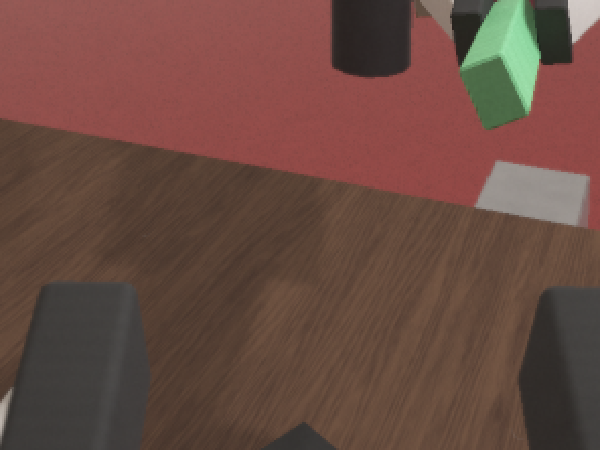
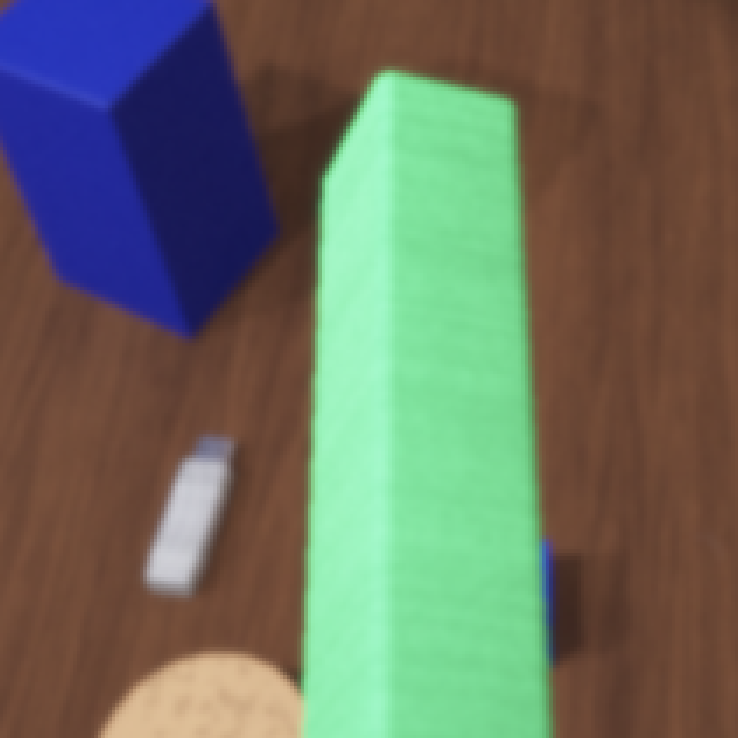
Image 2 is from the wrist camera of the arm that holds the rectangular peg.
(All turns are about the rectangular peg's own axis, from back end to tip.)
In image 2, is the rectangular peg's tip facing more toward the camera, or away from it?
Away
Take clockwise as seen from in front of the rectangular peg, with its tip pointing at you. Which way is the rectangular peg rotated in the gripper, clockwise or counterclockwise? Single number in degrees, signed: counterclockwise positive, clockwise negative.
18
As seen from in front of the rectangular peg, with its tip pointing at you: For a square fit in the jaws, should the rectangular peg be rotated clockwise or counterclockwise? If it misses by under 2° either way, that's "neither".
Clockwise
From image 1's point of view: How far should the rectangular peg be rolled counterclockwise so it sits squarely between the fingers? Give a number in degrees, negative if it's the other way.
-18
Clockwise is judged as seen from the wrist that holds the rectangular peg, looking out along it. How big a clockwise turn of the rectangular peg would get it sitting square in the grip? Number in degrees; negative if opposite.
-18
